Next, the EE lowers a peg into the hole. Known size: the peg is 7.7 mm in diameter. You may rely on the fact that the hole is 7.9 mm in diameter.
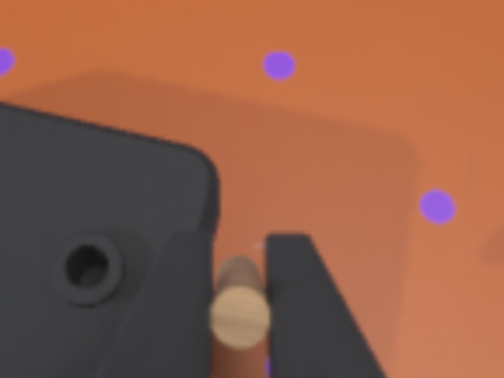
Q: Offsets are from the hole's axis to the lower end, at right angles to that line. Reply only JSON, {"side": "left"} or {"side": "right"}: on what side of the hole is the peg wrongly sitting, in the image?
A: {"side": "right"}
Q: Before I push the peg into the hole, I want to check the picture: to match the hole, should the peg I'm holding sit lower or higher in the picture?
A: higher
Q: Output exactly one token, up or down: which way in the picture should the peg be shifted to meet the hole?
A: up
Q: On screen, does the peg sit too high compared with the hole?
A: No
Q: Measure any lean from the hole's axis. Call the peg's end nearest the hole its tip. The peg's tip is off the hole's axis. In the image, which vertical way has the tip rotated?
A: Up
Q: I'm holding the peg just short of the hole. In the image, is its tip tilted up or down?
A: Up
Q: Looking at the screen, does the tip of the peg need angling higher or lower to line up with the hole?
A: Lower
